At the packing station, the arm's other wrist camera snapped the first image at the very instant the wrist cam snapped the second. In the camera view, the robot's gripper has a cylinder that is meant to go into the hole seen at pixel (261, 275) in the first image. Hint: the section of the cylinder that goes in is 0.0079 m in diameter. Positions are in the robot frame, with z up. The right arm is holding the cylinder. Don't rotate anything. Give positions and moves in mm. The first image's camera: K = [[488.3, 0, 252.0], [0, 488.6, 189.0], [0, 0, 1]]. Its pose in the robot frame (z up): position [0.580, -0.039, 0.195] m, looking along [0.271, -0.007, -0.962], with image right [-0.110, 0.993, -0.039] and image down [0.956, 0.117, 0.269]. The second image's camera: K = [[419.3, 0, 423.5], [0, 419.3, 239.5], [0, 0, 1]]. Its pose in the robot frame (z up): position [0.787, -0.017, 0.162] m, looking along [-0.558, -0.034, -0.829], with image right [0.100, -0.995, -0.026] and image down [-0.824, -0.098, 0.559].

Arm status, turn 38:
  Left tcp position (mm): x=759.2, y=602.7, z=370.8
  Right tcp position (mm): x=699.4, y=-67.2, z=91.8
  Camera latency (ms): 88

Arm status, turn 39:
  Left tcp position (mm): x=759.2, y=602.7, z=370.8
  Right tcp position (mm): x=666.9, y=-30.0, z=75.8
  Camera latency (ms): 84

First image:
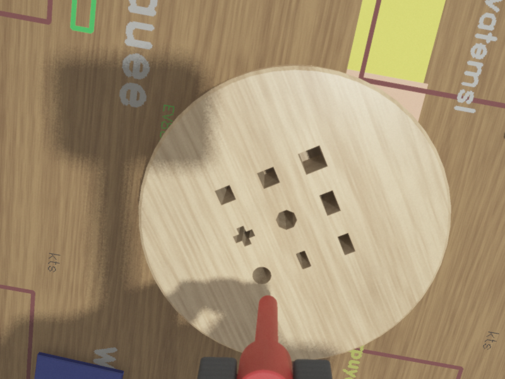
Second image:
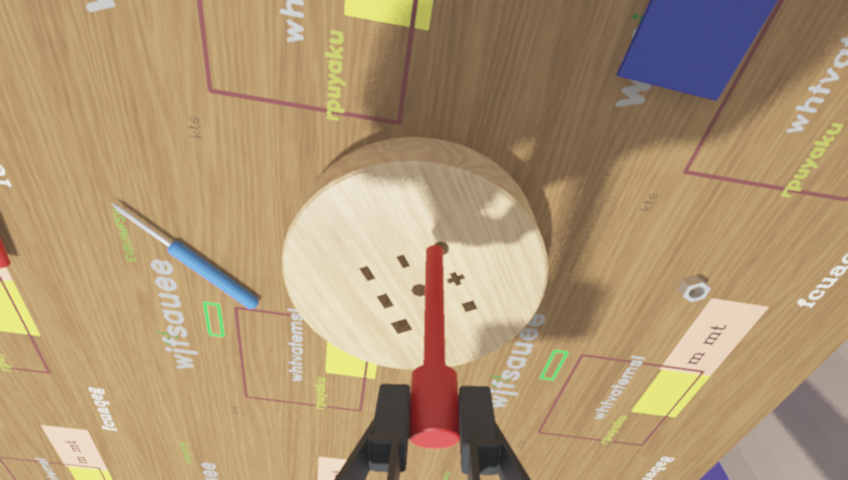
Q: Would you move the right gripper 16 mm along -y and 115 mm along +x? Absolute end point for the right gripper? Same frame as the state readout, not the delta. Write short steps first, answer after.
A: Now at x=666.9, y=-30.0, z=75.8
Move by x=115.0, y=-16.0, z=0.0
x: 666.9 + 115.0 = 781.9
y: -30.0 - 16.0 = -46.0
z: 75.8 + 0.0 = 75.8
Answer: x=781.9, y=-46.0, z=75.8

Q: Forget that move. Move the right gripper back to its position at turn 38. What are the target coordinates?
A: x=699.4, y=-67.2, z=91.8

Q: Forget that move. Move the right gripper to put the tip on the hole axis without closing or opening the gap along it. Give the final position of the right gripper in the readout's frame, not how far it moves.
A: x=659.9, y=-33.7, z=75.8
